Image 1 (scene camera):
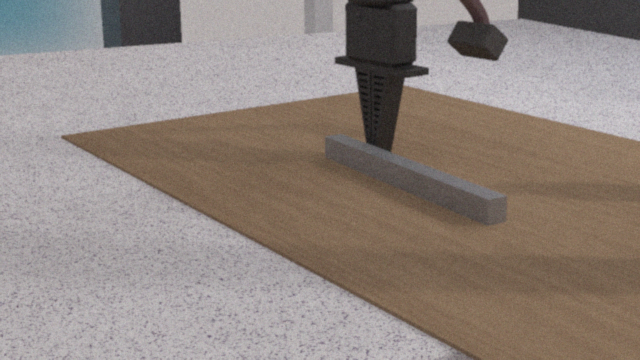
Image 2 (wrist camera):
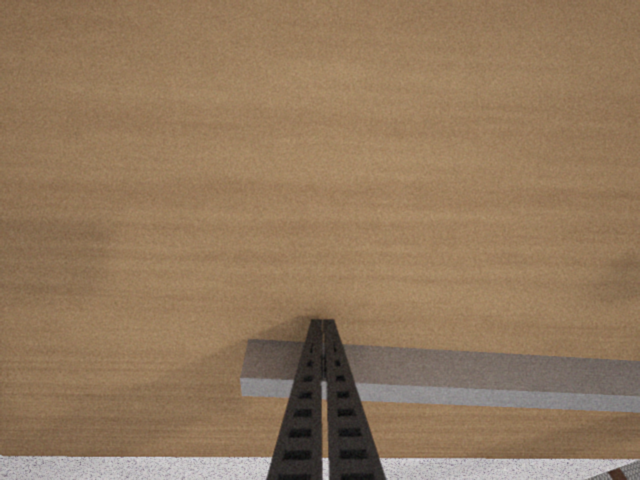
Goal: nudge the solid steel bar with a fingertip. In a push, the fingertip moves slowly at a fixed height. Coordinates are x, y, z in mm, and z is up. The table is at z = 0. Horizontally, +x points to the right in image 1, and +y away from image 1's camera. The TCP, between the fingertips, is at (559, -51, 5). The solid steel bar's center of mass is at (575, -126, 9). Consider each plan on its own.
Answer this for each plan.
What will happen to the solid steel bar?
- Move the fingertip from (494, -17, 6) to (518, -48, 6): It slides along with almost no turn.
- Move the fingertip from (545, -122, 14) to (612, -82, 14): It slides, and turns clockwise by about 35° (seen from above).
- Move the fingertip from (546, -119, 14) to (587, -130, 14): It slides along with almost no turn.
